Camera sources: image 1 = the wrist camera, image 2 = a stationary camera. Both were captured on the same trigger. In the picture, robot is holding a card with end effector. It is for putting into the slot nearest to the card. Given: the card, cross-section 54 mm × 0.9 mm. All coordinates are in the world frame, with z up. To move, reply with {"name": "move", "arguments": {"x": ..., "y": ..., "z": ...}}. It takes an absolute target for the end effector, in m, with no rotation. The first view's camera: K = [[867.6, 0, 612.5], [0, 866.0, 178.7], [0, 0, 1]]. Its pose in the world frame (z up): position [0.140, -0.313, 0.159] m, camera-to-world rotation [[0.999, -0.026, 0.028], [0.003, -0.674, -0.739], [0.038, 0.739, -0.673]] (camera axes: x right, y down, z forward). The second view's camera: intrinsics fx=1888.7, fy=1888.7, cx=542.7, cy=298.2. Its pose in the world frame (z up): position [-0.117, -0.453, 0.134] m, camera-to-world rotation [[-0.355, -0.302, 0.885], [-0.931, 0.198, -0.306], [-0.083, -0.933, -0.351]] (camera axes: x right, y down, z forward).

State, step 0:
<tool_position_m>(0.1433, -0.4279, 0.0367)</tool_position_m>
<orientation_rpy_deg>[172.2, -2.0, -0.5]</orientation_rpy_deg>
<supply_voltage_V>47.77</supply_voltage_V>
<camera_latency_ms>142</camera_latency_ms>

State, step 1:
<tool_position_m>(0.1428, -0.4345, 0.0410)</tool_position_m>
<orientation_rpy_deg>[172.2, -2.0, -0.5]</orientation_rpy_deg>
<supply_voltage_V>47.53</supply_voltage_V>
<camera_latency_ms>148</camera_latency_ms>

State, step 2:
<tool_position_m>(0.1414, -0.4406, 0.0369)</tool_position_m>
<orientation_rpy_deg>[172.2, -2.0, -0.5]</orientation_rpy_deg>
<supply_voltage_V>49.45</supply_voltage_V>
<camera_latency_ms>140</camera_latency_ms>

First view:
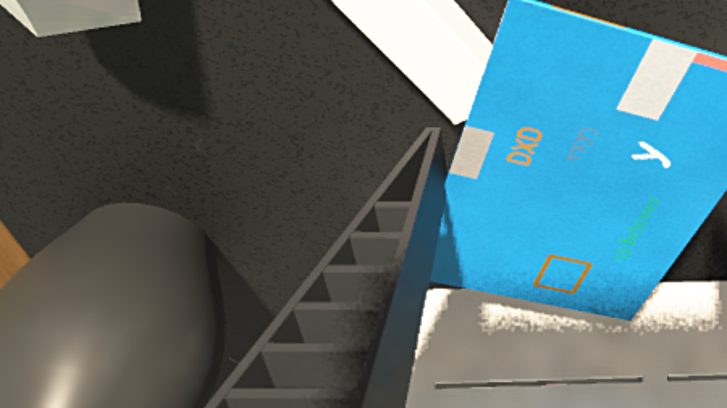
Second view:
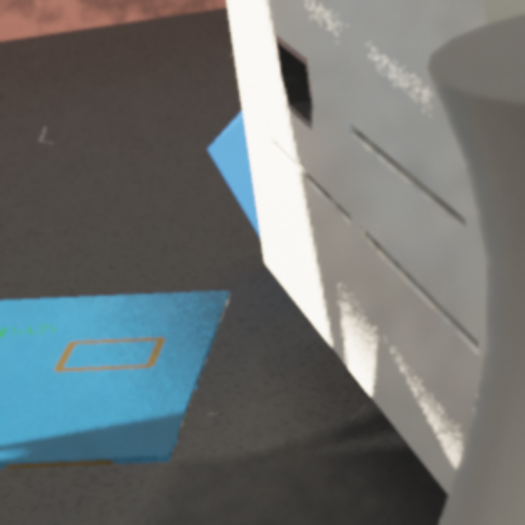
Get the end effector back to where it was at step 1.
{"name": "move", "arguments": {"x": 0.1428, "y": -0.4345, "z": 0.0410}}

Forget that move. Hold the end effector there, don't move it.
{"name": "move", "arguments": {"x": 0.1414, "y": -0.4406, "z": 0.0369}}

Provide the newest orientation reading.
[172.2, -2.0, -0.5]
